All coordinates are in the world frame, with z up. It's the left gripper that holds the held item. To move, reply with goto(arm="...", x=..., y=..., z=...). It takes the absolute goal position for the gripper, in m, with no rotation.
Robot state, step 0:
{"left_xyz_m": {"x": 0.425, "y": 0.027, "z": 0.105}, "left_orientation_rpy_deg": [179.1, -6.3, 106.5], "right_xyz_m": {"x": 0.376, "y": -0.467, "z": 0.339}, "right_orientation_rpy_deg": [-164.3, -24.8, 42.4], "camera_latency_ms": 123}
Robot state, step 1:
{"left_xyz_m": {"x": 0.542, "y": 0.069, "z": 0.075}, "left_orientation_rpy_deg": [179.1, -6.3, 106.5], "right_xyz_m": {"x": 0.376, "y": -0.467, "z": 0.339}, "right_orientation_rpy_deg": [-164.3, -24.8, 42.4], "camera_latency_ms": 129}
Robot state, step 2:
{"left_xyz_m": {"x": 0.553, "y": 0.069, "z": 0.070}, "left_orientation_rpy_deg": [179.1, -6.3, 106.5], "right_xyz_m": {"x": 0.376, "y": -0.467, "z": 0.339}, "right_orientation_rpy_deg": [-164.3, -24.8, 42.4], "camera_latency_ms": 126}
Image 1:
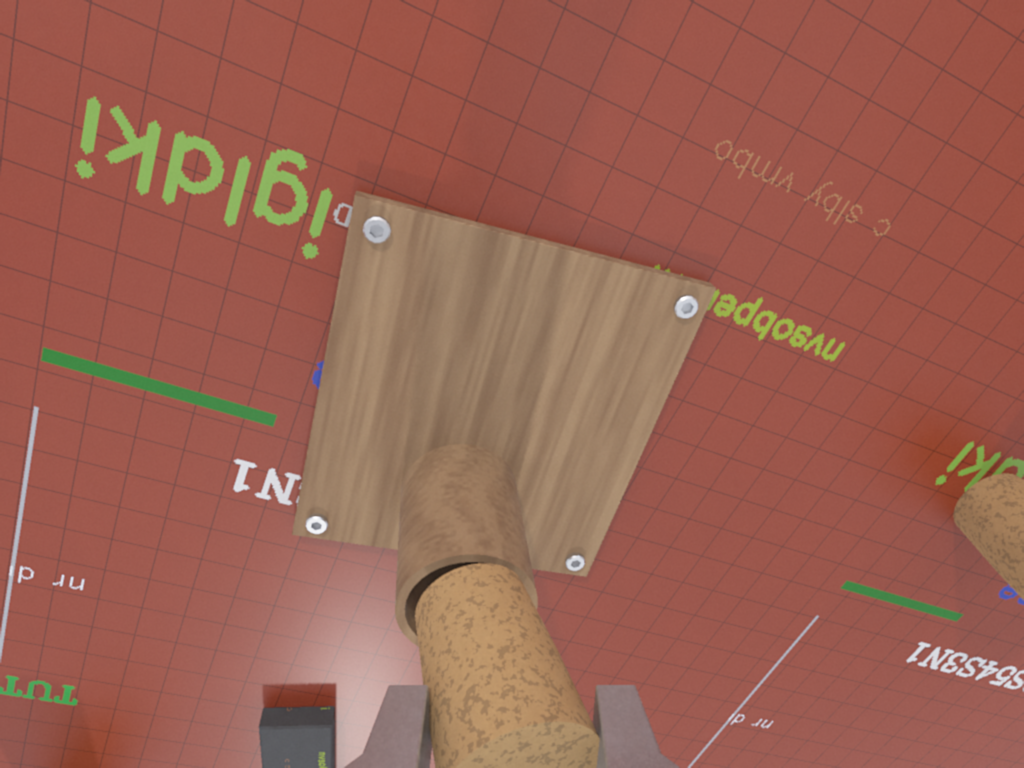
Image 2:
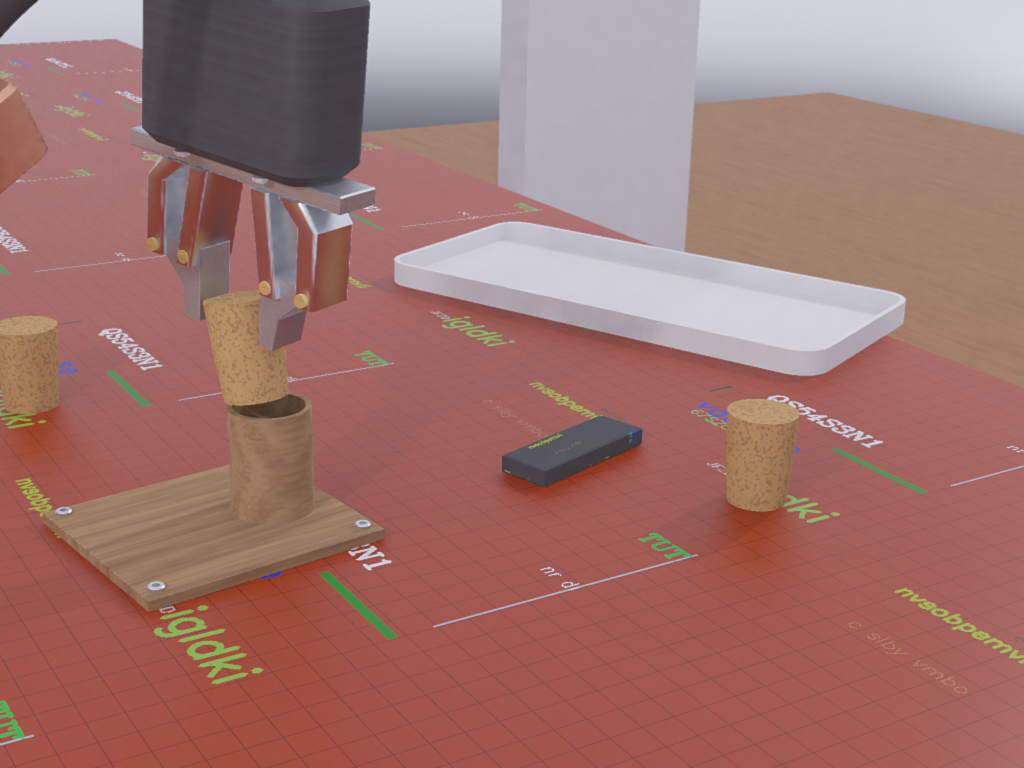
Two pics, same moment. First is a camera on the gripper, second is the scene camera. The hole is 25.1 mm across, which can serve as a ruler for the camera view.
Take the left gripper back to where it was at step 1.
goto(arm="left", x=0.542, y=0.069, z=0.075)
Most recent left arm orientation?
[179.1, -6.3, 106.5]
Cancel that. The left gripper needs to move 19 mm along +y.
goto(arm="left", x=0.553, y=0.088, z=0.070)
